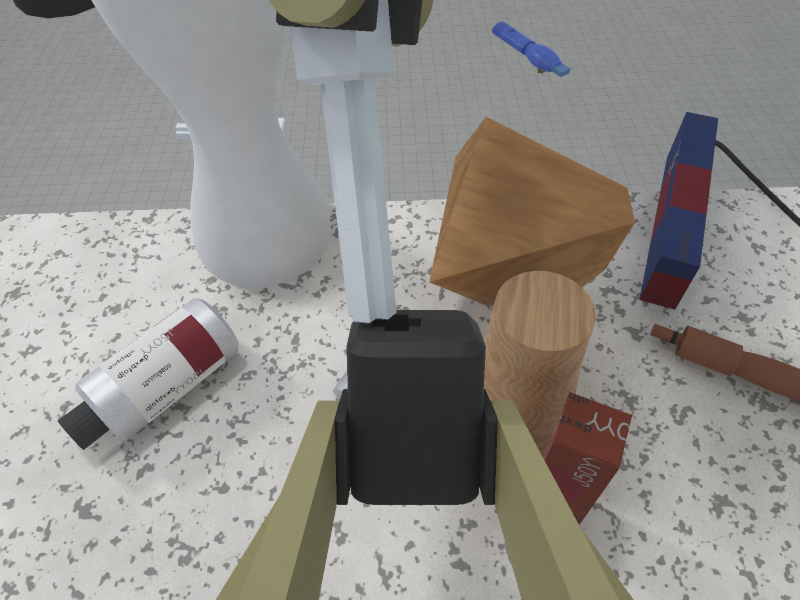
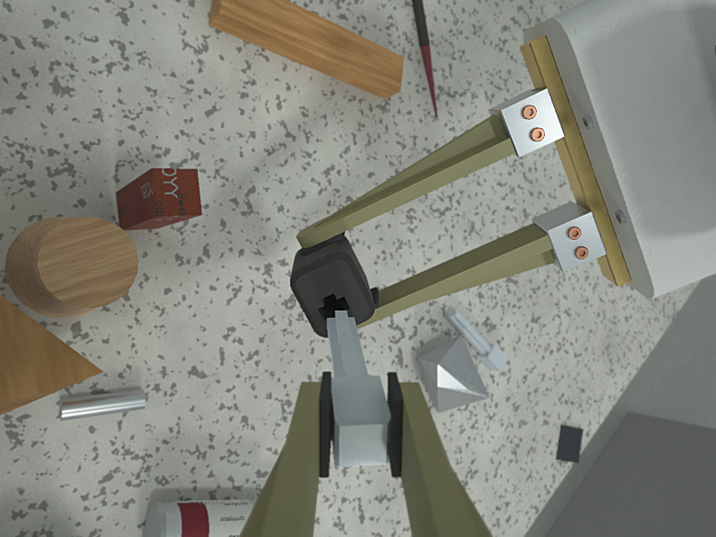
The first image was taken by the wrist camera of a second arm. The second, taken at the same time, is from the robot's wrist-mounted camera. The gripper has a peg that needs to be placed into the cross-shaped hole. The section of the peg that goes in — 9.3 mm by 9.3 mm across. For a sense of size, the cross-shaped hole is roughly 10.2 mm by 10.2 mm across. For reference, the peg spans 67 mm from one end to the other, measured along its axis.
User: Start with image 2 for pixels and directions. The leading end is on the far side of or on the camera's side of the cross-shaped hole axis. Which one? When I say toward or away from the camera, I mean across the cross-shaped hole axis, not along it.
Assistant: Far side

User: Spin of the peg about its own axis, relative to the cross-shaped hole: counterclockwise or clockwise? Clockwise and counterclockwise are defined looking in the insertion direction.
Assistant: Clockwise

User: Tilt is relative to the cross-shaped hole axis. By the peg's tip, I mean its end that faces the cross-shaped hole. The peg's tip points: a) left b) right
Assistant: a

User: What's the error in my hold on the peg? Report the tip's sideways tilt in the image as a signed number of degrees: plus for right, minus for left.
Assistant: -2°

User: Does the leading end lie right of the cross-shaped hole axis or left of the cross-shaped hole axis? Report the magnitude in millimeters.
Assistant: Right, 1.9 mm

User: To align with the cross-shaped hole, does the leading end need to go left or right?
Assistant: Left

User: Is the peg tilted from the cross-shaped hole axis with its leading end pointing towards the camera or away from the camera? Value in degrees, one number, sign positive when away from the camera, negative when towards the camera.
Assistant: -5

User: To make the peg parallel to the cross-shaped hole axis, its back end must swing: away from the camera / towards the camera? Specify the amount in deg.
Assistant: Towards, 5°
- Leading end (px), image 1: (372, 315)
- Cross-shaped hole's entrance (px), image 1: (396, 322)
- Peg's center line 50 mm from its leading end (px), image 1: (344, 58)
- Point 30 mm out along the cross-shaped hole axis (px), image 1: (396, 176)
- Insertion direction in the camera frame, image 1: [0.00, 0.95, 0.31]
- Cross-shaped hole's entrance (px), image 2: (333, 308)
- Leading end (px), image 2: (340, 322)
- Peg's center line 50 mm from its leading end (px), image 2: (355, 404)
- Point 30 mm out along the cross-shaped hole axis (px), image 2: (336, 342)
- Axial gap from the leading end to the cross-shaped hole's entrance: 1.5 mm
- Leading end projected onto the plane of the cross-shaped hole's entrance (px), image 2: (340, 321)
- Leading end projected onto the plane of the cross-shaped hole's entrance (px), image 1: (372, 322)
